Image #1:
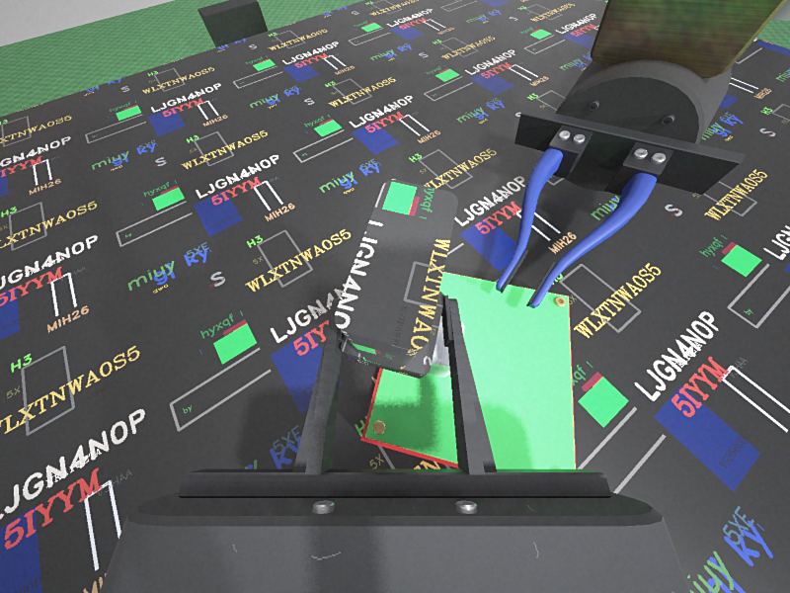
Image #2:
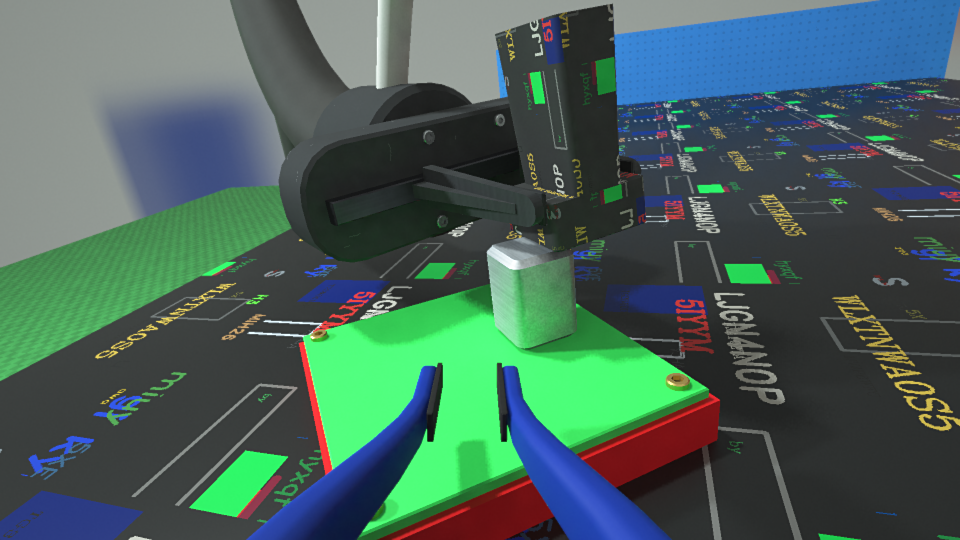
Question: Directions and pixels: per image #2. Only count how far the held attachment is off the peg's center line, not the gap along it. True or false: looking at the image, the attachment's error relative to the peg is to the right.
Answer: True

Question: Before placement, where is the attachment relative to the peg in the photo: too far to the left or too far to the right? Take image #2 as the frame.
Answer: It's too far to the right.

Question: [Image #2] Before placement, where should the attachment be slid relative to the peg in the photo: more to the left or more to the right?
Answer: It should be slid more to the left.

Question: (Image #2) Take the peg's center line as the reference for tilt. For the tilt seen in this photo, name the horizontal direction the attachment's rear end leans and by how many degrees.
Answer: Left, 4°

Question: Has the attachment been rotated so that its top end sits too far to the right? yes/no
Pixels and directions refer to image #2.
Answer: no

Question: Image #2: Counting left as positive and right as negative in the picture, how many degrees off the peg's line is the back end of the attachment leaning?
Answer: 4°

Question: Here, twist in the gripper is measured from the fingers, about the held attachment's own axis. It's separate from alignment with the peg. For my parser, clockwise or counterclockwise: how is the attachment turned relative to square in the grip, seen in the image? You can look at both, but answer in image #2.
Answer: clockwise

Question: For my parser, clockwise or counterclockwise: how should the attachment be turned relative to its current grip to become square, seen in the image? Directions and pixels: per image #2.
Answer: counterclockwise

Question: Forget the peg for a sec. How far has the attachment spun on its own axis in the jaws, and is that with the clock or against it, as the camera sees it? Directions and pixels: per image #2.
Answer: 15 degrees with the clock

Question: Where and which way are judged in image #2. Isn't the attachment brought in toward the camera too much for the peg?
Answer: No

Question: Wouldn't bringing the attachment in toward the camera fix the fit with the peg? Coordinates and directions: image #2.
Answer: Yes
